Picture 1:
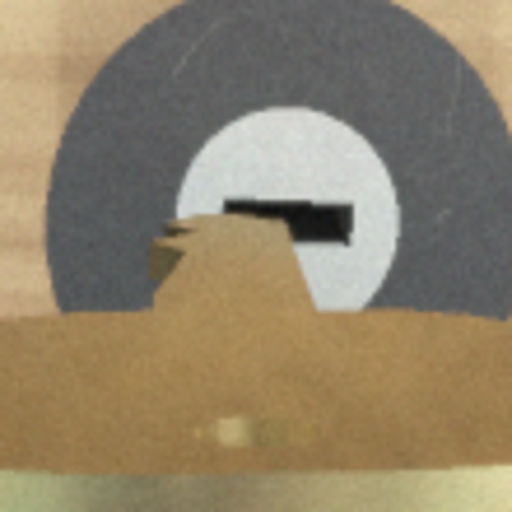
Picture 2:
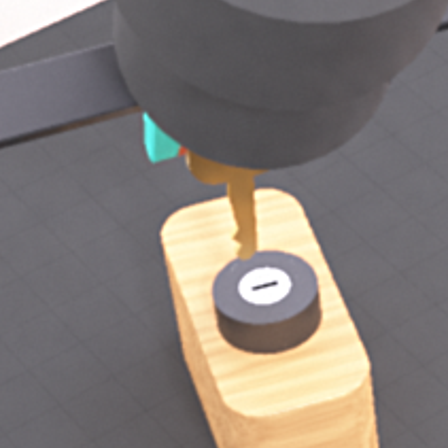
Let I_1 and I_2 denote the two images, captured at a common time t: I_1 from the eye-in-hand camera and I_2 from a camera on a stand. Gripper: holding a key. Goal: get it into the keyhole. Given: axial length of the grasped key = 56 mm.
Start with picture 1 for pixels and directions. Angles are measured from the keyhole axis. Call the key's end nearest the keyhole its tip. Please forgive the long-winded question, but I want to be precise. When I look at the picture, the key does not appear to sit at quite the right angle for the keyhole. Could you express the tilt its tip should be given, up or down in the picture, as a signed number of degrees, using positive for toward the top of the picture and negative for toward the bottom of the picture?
-5°
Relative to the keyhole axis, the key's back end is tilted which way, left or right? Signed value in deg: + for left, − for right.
-3
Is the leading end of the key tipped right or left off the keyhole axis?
Left
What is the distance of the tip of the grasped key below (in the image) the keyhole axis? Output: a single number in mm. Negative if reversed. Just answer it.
0
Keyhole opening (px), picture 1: [287, 221]
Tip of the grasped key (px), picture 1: [215, 231]
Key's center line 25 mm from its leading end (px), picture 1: [231, 321]
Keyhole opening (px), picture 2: [264, 286]
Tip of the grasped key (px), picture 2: [245, 257]
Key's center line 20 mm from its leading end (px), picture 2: [241, 203]
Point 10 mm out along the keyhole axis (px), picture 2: [260, 258]
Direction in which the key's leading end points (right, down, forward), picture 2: [-0.06, 0.63, 0.77]
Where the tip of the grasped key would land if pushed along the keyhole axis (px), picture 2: [250, 289]
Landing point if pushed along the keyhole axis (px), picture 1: [218, 217]
